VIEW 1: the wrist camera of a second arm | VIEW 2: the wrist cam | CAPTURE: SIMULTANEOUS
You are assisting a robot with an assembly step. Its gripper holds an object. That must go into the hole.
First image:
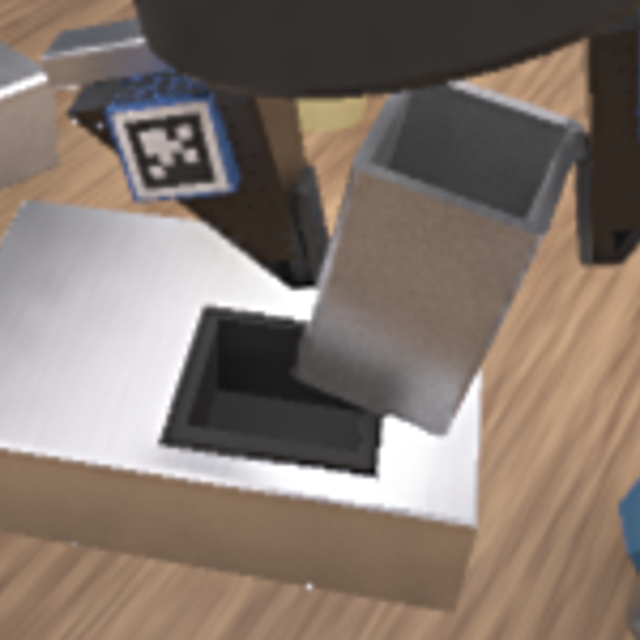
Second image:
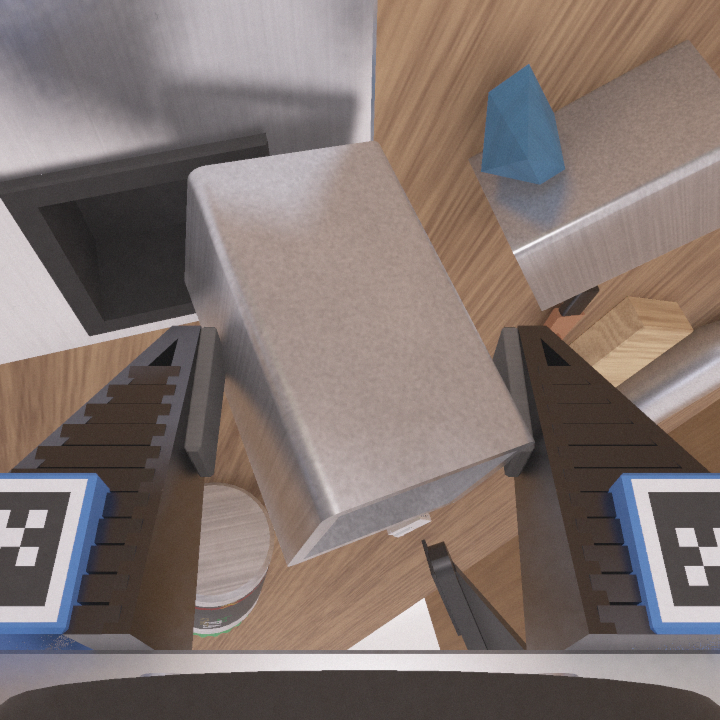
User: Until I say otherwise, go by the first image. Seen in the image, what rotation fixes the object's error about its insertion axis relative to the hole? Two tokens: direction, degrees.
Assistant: anticlockwise 12
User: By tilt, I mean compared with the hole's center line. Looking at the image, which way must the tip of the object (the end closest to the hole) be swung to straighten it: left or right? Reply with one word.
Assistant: right
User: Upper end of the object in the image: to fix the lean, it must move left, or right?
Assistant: left
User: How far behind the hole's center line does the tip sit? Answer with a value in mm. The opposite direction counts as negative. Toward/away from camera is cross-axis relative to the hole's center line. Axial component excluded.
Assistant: 7.1
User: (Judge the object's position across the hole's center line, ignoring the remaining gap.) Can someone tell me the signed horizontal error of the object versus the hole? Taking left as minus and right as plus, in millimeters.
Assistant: +19.2 mm
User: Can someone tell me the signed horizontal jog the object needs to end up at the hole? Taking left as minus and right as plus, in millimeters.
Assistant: -19.2 mm
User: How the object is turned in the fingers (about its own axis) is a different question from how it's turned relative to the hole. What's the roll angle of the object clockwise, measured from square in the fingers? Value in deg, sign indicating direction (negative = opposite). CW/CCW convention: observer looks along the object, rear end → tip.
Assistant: 15
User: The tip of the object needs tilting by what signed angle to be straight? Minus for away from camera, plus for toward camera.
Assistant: +8°
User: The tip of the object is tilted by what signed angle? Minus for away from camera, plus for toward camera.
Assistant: -8°
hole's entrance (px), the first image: (283, 380)
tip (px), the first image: (391, 352)
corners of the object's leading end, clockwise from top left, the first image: (343, 273), (487, 329), (445, 441), (289, 376)
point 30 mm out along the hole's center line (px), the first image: (294, 252)
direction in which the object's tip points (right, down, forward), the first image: [-0.09, 0.63, 0.77]
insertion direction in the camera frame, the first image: [0.01, 0.74, 0.67]
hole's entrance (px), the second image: (167, 252)
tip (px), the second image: (277, 218)
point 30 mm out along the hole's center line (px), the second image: (193, 405)
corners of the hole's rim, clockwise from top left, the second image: (37, 207), (244, 167), (267, 286), (104, 321)
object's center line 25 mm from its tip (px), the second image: (334, 350)
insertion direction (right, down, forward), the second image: [-0.26, -0.84, 0.48]
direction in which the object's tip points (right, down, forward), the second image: [-0.38, -0.86, 0.34]
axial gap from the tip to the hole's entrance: 4.2 mm
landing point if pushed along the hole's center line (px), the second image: (272, 199)
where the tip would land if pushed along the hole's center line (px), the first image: (388, 368)
